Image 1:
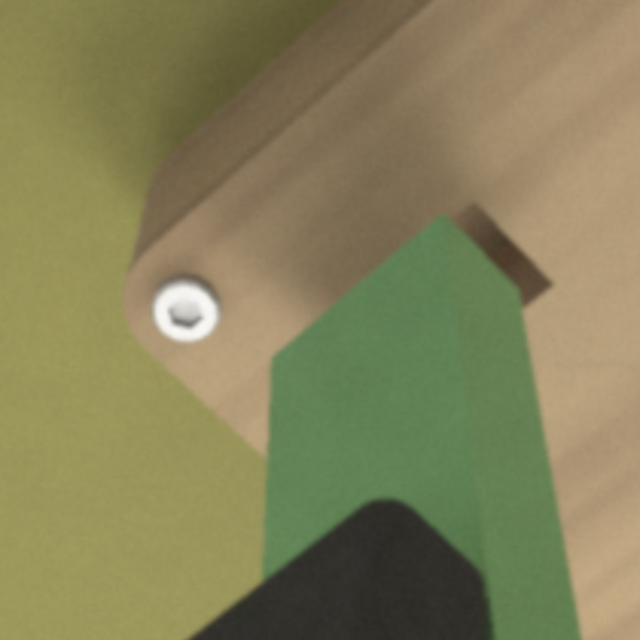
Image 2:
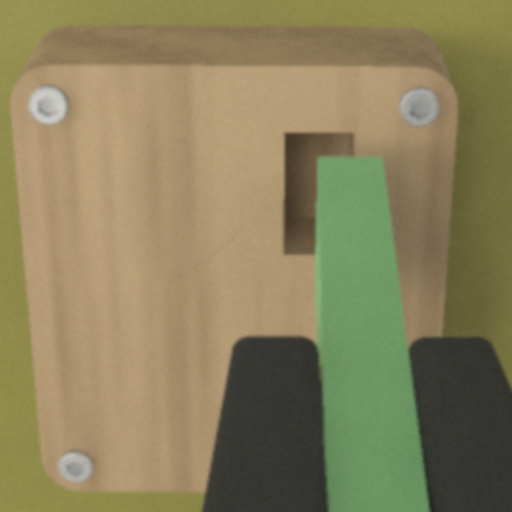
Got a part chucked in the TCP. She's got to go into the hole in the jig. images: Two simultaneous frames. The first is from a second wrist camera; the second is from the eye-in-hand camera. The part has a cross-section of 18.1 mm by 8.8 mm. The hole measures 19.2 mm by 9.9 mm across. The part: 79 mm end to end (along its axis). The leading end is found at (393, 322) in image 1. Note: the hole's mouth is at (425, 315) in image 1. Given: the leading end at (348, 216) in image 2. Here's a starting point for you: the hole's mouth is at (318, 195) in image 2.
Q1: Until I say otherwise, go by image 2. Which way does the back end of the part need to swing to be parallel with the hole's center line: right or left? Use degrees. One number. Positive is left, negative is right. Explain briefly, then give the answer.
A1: Leading end at (348, 216)
50 mm back along its center line: (361, 418)
If it were straight, that would be at (370, 407)
The difference has a component of 9.5 px left
At about 9.41 px/mm, that's 9.5 / 9.41 = 1.0 mm
Its back end leans asin(1.0 / 50) = 1° that way, so its leading end points right
Answer: -1

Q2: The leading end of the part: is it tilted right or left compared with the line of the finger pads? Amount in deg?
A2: right, 1°

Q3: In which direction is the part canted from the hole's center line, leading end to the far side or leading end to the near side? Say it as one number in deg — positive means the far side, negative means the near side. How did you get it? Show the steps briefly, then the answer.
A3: If it were straight, the part would be seen about 24° from end-on
It's seen about 26° from end-on
Its back end leans 26 - 24 = 2° to the far side, so its leading end points to the near side
Answer: -2

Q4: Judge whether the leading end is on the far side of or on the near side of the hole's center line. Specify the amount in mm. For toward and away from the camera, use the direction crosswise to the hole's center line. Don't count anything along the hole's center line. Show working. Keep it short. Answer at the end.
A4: Image 2: leading end at (348, 216), hole at (318, 195)
Image 1: leading end at (393, 322), hole at (425, 315)
Let g be the gap along the axis, d the offset away from image 2's camera, and s the offset to the right in image 2
s ≈ 4.0 mm
In image 2 it looks 3.2 mm out along the axis: 0.39 g + 0.92 d - 0.02 s = 3.2
In image 1 it looks 0.5 mm out along the axis: 0.46 g - 0.65 d - 0.61 s = 0.5
Solving: g = 7.1 mm, d = 0.5 mm
Answer: far side, 0.5 mm
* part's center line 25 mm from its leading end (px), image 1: (405, 491)
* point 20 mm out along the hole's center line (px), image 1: (428, 440)
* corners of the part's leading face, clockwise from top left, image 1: (270, 356), (442, 211), (518, 288), (347, 427)
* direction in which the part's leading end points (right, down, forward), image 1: [-0.04, -0.53, 0.85]
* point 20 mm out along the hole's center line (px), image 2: (322, 255)
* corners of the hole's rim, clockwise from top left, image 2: (284, 132), (354, 132), (350, 255), (283, 255)
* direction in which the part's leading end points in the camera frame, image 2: [0.02, -0.48, 0.88]
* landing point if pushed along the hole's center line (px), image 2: (345, 196)
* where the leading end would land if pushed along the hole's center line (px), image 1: (394, 281)

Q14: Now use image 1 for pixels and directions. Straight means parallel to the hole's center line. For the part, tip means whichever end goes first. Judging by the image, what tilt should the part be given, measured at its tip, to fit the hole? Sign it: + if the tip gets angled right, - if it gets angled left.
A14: 2°

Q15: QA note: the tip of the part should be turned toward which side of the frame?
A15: Right

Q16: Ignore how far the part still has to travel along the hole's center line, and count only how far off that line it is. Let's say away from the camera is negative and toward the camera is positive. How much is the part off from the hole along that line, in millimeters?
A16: +3.1 mm

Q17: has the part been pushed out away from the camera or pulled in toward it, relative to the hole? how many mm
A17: pulled in toward the camera, 3.1 mm
